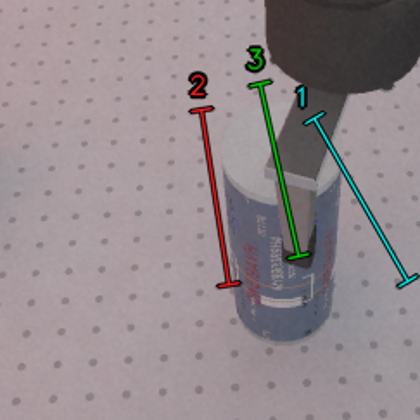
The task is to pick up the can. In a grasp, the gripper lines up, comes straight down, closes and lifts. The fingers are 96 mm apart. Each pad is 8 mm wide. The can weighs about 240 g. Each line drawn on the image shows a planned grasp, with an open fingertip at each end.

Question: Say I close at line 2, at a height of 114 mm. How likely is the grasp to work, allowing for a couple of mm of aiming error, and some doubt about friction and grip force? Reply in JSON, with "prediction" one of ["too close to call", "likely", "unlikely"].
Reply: {"prediction": "unlikely"}
